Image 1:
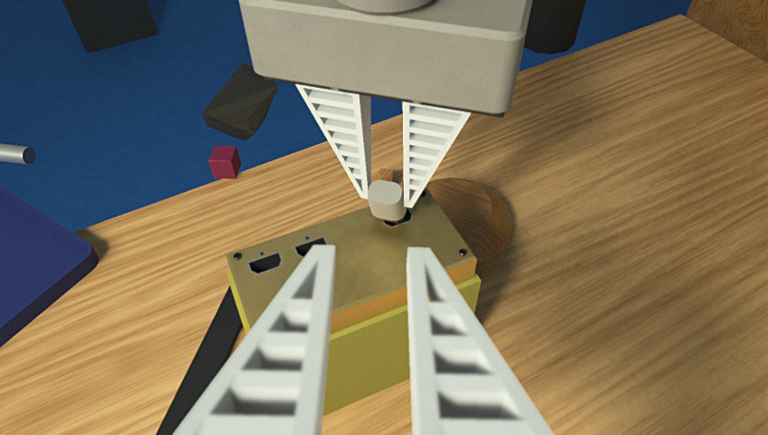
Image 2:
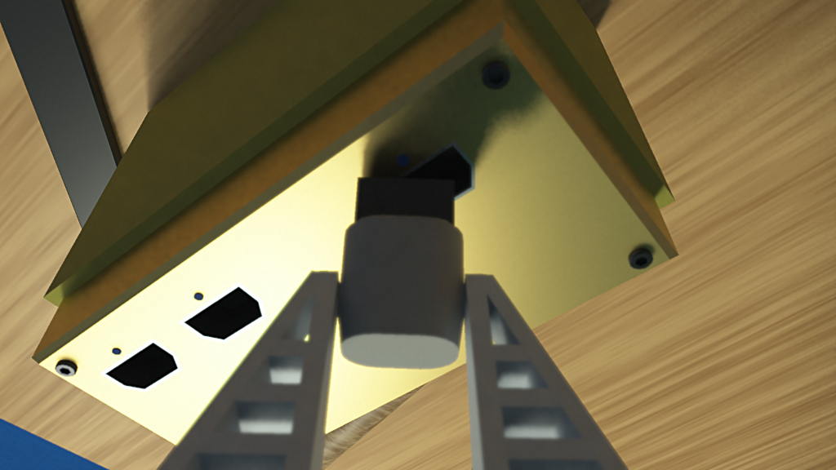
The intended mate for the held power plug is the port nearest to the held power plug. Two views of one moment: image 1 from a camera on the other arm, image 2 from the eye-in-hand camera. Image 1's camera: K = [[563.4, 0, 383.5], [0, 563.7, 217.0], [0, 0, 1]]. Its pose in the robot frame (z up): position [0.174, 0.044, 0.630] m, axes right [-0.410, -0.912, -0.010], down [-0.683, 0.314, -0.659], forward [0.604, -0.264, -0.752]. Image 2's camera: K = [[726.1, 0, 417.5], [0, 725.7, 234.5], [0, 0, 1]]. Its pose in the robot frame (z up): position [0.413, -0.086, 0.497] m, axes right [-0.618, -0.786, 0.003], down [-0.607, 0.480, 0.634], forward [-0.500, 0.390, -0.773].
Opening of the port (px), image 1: (397, 218)
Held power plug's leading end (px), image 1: (390, 214)
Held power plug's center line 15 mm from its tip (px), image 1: (387, 203)
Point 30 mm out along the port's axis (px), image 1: (398, 179)
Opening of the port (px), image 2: (429, 187)
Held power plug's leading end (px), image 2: (405, 192)
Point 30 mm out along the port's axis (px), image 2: (433, 316)
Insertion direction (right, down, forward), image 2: [0.00, -0.63, 0.77]
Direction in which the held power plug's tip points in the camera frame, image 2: [0.02, -0.85, 0.53]
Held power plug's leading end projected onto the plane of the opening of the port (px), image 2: (405, 187)
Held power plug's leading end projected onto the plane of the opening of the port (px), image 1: (390, 216)
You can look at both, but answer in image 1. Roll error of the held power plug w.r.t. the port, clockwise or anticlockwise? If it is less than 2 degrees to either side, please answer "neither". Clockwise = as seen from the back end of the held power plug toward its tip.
Clockwise
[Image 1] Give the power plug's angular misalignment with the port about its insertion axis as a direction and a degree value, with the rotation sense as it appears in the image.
clockwise 40 deg
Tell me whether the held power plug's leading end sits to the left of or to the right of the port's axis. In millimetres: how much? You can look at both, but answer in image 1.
4.0 mm left
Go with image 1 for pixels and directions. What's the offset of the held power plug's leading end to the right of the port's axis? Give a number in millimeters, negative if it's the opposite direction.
-4.0
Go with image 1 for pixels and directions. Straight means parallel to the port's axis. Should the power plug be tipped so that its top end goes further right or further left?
right
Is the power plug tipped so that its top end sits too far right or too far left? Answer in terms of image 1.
left
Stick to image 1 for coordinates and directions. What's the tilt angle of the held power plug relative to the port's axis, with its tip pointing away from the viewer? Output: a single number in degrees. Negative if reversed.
18
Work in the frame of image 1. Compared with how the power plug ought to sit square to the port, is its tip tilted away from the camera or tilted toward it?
Away from the camera
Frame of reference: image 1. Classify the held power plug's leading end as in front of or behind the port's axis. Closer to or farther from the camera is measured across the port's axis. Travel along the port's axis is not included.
Behind
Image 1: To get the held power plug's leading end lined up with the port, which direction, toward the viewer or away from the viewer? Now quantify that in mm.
0.9 mm toward
